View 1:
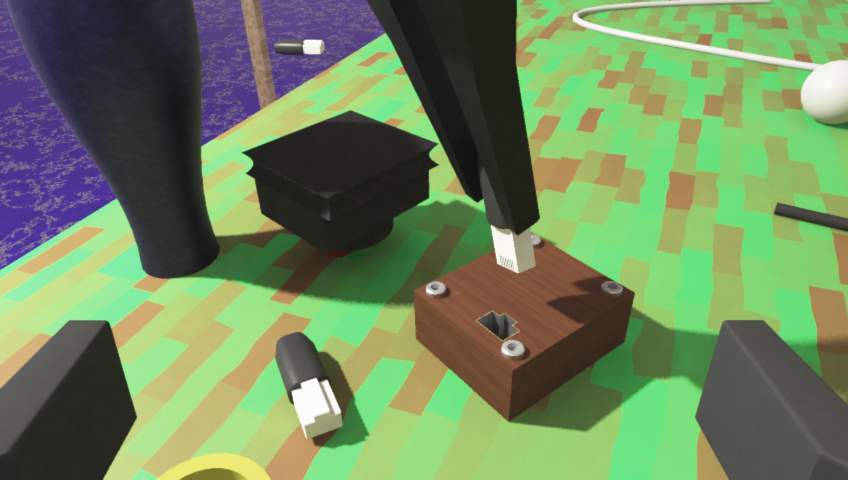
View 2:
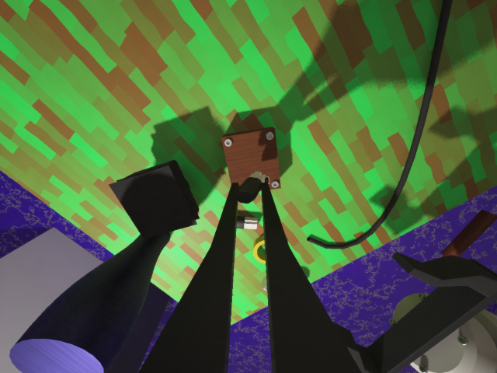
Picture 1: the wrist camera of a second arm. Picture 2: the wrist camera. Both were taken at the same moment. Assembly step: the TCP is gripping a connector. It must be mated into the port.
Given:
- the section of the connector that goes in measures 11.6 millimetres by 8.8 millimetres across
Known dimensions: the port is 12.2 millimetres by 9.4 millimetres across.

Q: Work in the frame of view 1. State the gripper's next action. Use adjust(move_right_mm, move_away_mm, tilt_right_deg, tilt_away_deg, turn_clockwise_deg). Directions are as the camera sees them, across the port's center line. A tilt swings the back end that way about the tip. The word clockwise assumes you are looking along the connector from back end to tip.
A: adjust(-4.8, -10.1, 12, -12, -9)
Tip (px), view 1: (516, 265)
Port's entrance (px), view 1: (497, 325)
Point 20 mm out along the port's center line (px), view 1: (500, 275)
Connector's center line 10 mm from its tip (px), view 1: (511, 236)
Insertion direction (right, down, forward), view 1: [0.03, 0.83, 0.56]
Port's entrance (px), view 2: (262, 181)
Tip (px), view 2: (258, 177)
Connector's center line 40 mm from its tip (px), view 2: (243, 197)
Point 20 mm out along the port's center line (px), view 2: (264, 189)
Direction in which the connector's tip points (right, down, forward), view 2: [0.29, -0.40, 0.87]
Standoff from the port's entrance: 17 mm
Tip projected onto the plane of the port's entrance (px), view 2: (257, 171)
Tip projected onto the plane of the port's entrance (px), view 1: (513, 306)
